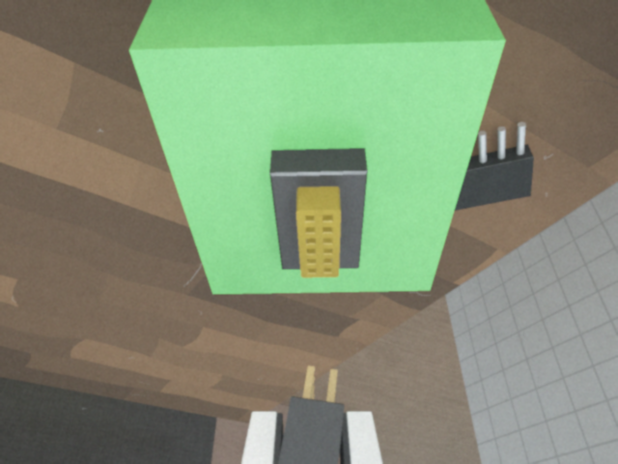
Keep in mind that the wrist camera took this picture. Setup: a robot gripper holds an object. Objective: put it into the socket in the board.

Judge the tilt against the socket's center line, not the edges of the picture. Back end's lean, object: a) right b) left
b
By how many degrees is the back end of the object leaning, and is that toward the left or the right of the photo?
9°, toward the left.
